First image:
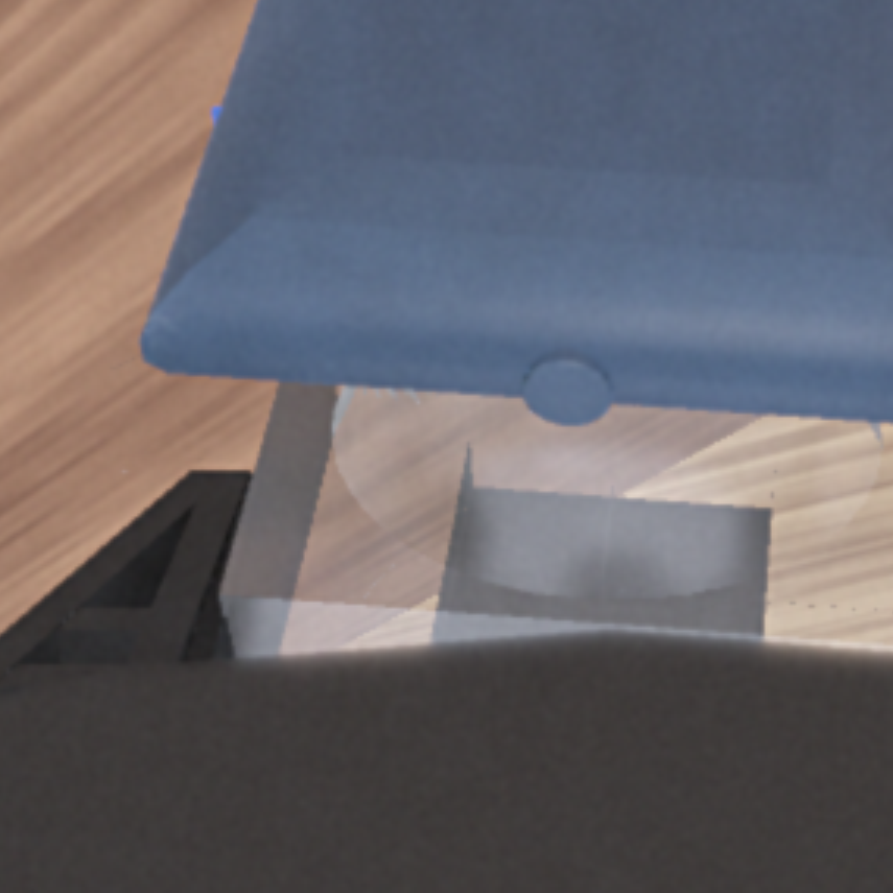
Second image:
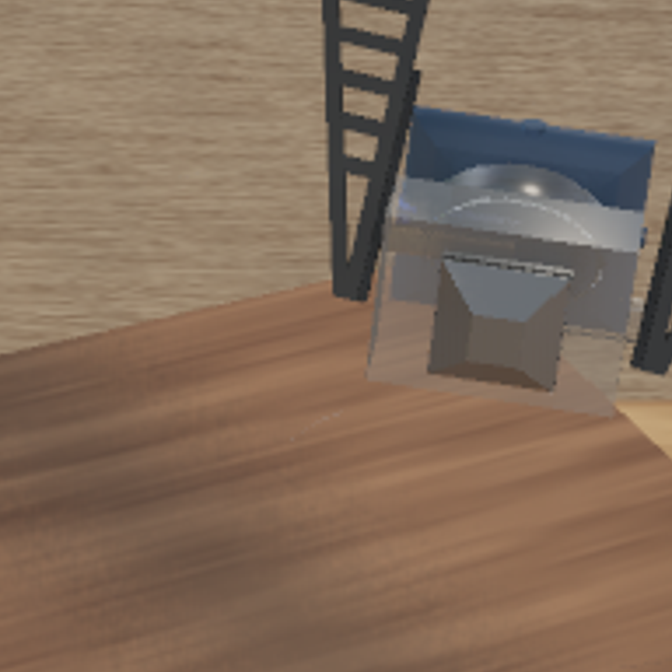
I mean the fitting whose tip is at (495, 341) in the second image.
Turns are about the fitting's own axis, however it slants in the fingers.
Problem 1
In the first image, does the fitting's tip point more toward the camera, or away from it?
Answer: Away

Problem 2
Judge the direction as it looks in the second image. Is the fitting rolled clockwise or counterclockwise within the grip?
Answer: Counterclockwise
